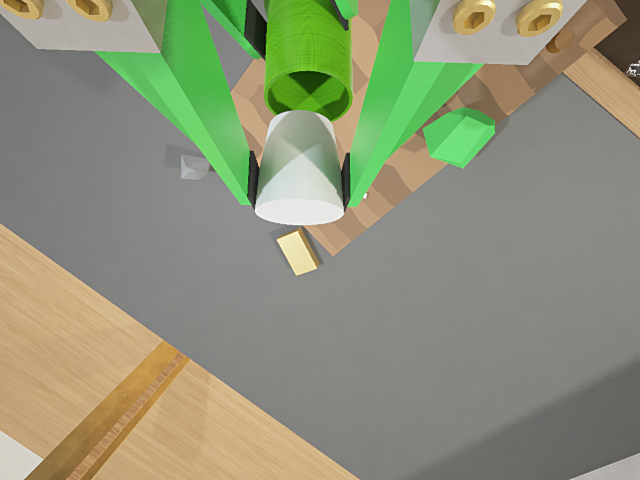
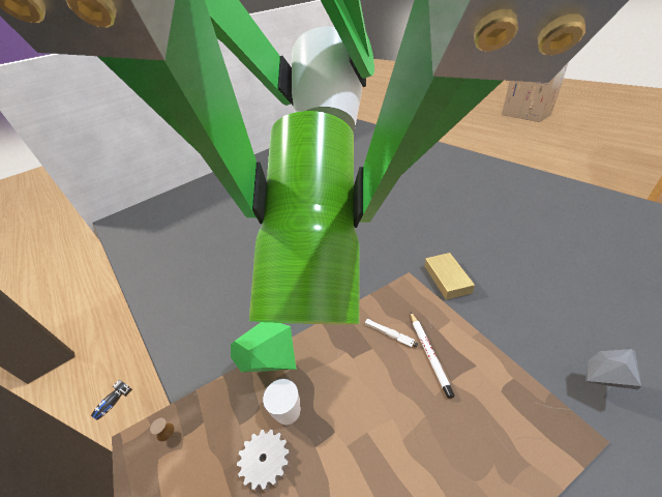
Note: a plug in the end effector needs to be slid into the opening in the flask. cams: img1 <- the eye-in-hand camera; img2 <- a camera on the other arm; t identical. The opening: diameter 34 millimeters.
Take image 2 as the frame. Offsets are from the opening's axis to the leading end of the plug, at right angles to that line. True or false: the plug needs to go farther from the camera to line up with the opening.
False
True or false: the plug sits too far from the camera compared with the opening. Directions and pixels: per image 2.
True
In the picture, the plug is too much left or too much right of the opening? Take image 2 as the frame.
Too much right
